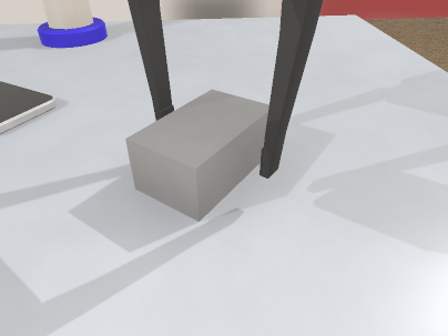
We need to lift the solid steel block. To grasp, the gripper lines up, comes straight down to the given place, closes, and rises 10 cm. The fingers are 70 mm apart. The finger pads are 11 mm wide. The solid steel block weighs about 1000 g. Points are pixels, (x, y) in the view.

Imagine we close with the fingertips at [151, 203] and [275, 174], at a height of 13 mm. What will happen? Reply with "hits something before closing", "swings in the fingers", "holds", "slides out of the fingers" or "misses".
slides out of the fingers
